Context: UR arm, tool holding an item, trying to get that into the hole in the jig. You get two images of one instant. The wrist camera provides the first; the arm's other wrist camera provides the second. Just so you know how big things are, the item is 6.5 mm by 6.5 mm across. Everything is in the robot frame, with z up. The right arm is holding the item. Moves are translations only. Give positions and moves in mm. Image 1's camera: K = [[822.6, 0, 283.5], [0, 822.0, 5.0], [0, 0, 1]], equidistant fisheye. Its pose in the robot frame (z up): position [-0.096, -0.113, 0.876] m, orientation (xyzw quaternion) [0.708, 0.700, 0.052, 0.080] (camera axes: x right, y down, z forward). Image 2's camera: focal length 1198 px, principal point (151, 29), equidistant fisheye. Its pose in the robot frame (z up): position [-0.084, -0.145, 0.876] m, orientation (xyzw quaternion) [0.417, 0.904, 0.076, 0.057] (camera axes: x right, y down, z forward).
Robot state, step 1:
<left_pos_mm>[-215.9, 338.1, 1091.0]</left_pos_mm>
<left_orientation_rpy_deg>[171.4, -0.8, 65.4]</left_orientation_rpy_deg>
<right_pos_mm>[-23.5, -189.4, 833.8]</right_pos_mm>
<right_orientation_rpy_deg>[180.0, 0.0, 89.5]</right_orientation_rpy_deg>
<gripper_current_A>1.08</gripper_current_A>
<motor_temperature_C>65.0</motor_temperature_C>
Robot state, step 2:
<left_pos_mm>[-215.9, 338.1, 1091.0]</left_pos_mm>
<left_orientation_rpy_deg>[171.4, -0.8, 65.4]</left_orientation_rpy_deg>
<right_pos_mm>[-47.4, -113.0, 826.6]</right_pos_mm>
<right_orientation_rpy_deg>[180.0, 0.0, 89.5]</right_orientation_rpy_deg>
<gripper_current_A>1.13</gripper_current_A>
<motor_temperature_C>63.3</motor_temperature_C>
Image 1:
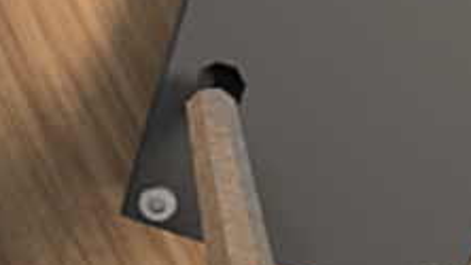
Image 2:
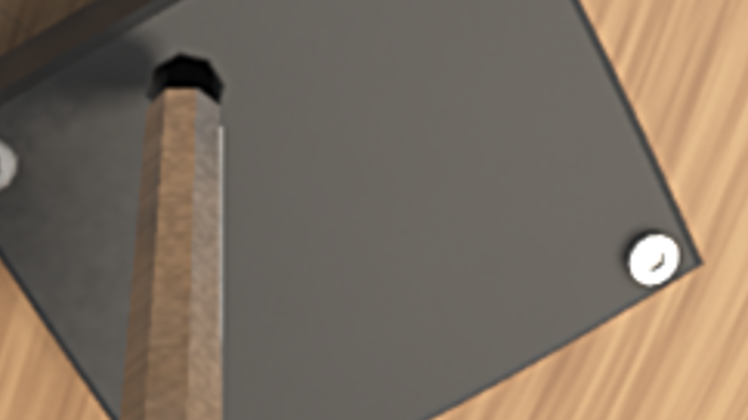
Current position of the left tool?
[-215.9, 338.1, 1091.0]
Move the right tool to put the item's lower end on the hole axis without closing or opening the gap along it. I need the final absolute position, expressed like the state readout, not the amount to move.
[-47.5, -113.1, 826.6]
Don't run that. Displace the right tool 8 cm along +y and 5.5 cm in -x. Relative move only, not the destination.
[-55.0, 80.0, 0.0]
